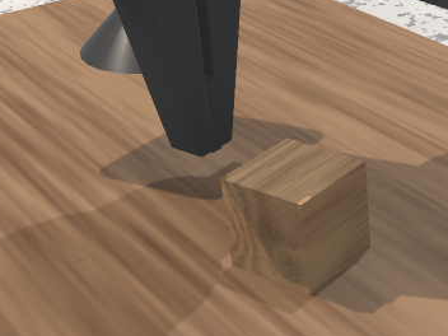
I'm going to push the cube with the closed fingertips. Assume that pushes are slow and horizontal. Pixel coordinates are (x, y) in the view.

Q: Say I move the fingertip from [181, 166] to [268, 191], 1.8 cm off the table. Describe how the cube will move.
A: It slides along with almost no turn.
